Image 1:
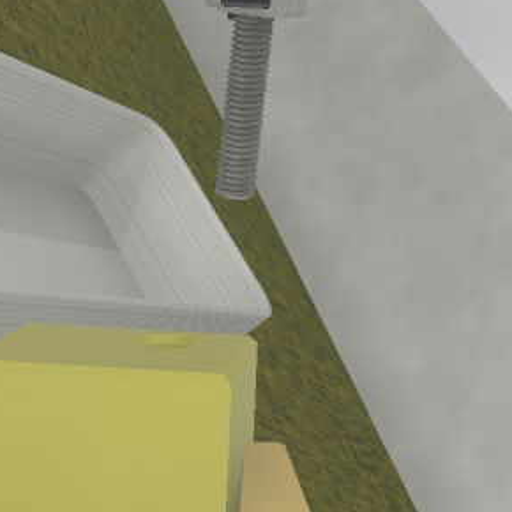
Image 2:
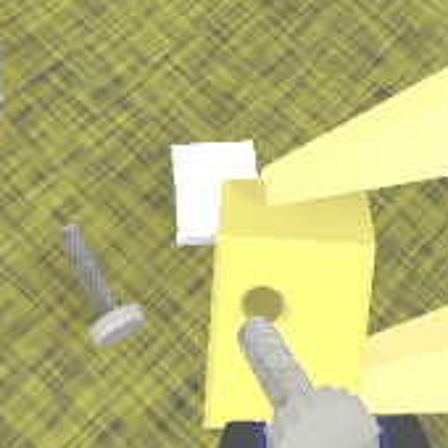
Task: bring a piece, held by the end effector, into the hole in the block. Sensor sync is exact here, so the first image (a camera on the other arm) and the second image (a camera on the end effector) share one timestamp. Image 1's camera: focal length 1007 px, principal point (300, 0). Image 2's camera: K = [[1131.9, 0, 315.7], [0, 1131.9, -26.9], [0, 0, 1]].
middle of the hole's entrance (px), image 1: (165, 341)
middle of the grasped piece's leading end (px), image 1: (234, 192)
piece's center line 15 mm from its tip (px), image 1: (245, 95)
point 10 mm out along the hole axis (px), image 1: (169, 270)
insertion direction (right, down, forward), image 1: [-0.04, 0.99, -0.12]
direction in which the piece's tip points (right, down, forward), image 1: [-0.12, 0.98, 0.17]
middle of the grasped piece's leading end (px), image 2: (255, 334)
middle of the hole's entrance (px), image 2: (262, 309)
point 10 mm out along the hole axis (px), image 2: (261, 343)
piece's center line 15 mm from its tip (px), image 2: (285, 385)
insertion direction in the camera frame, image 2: [-0.03, -0.25, 0.97]
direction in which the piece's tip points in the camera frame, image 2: [-0.32, -0.16, 0.93]
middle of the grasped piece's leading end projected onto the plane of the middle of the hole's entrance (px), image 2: (258, 260)
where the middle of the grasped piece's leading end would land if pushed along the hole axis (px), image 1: (227, 342)
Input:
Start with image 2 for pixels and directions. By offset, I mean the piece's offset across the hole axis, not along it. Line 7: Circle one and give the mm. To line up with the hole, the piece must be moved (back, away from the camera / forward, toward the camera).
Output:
Back, away from the camera, 9.0 mm
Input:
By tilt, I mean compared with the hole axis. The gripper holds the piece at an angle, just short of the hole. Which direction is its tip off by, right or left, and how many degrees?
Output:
Left, 17 degrees
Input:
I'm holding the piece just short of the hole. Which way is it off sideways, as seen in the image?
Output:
Left.
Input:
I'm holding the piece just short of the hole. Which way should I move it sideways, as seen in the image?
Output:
Right.
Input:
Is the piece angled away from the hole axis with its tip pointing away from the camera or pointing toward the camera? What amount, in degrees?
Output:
5 degrees away
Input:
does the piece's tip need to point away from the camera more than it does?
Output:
no
